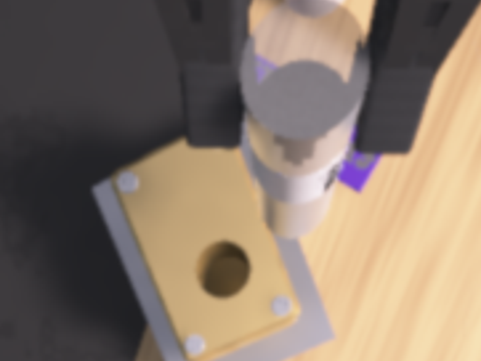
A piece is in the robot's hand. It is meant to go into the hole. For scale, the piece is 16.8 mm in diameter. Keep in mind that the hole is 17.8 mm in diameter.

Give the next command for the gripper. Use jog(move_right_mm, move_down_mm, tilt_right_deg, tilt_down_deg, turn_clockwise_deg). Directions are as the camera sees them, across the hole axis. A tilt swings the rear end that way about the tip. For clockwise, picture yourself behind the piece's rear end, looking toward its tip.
jog(-20.0, 8.5, 1, 0, 0)
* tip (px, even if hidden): (293, 202)
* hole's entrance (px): (223, 269)
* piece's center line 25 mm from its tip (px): (295, 174)
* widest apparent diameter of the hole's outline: 58 px
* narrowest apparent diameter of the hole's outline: 55 px
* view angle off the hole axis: 8°
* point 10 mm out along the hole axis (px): (221, 265)
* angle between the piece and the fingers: 27°
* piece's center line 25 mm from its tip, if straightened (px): (298, 173)
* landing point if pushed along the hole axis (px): (286, 240)
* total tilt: 1°
